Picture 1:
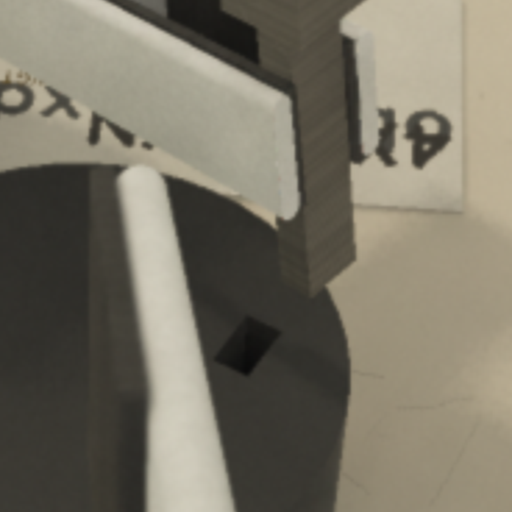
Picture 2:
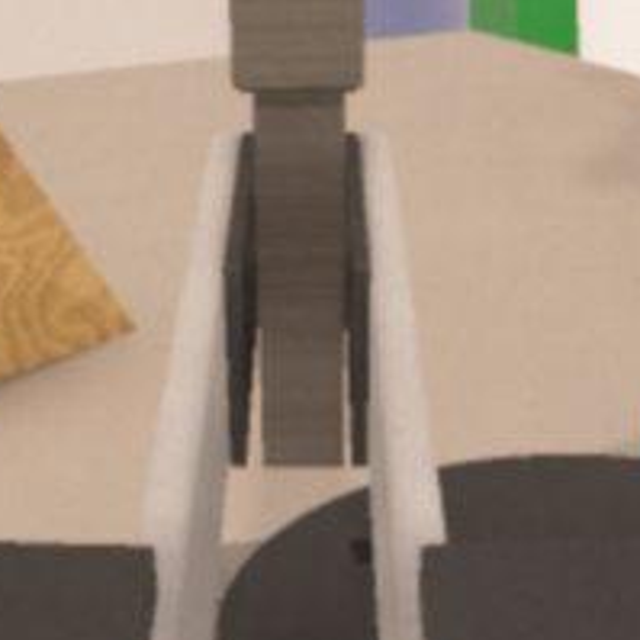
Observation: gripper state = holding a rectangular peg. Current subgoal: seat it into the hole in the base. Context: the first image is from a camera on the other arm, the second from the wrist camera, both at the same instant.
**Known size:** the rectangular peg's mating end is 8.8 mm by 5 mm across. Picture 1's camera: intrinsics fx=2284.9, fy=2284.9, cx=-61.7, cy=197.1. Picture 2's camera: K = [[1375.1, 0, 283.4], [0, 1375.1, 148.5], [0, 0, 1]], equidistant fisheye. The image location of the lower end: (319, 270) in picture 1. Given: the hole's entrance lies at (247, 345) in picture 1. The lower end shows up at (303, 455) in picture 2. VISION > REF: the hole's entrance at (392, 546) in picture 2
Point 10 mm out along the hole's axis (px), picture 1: (251, 296)
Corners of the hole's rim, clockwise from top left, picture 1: (246, 315), (282, 331), (247, 377), (212, 359)
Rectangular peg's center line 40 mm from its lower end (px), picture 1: (299, 31)
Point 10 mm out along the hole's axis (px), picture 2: (390, 465)
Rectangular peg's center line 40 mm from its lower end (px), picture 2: (299, 108)
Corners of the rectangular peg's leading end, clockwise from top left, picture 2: (263, 443), (343, 443), (343, 468), (262, 468)
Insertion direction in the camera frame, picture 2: [0.05, 0.97, 0.22]
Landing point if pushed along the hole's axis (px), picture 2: (307, 535)
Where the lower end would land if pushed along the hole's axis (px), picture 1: (313, 320)
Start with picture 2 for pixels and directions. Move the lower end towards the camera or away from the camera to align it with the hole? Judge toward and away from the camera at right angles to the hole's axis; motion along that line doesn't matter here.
Towards
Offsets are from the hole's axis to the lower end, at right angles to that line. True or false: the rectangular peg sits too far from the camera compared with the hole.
True
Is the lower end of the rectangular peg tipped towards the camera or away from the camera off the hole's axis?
Away
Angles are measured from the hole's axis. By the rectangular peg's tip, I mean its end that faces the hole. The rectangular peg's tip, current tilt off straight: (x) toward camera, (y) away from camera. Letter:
y
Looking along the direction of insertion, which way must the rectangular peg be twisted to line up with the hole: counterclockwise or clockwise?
counterclockwise
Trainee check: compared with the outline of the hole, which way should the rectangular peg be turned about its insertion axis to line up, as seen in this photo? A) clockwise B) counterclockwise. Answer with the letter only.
B
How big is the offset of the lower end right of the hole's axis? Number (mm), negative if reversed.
-9.4
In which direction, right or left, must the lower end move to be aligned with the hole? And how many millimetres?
Right, 9.4 mm
